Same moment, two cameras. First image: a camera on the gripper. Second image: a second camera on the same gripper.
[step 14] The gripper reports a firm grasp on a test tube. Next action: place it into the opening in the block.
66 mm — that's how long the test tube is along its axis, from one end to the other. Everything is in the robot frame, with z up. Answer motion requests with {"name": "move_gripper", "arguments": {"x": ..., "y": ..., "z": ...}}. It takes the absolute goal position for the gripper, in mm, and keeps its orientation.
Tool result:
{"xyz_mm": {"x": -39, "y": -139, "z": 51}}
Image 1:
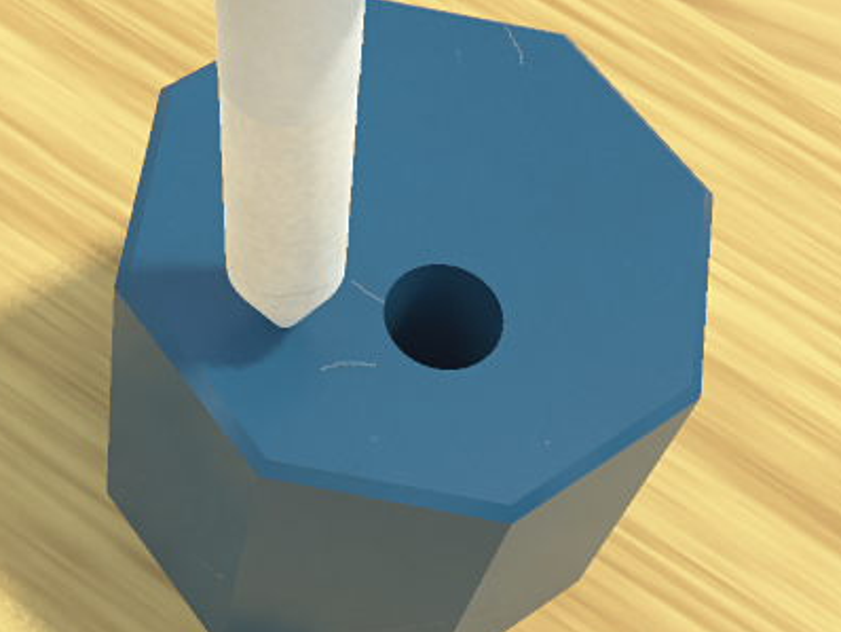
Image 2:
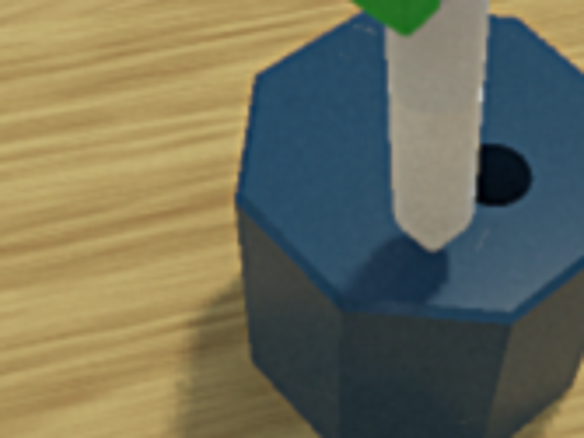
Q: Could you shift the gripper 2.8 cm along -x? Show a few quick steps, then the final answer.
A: Now at {"x": -39, "y": -139, "z": 51}
Move by {"x": -28, "y": 0, "z": 0}
x: -39 - 28 = -67
y: -139 + 0 = -139
z: 51 + 0 = 51
Answer: {"name": "move_gripper", "arguments": {"x": -67, "y": -139, "z": 51}}
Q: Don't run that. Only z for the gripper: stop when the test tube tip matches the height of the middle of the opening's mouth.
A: {"name": "move_gripper", "arguments": {"x": -39, "y": -139, "z": 51}}
